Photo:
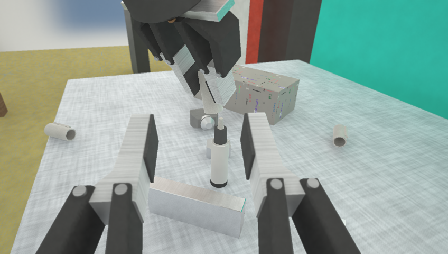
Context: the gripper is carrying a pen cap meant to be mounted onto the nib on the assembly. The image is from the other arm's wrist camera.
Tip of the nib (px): (221, 118)
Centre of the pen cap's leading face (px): (213, 110)
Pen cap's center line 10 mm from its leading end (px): (212, 100)
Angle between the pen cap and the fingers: 31 deg
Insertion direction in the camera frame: [-0.03, 0.88, 0.48]
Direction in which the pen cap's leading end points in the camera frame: [0.13, 0.91, 0.38]
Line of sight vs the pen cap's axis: 71 deg
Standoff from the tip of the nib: 10.5 mm
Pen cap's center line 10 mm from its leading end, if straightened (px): (213, 101)
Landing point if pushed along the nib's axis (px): (213, 120)

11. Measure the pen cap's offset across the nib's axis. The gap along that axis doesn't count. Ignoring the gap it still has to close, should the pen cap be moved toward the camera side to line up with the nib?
No

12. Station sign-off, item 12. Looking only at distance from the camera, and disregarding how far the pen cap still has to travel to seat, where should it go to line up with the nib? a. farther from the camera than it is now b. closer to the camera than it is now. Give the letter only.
a

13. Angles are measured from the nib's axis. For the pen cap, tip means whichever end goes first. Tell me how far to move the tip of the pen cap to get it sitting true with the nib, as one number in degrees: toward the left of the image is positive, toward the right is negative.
9°

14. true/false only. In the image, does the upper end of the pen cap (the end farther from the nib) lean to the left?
true

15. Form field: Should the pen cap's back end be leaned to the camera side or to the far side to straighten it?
The back end should be leaned 6° to the camera side.

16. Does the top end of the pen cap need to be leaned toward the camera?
Yes
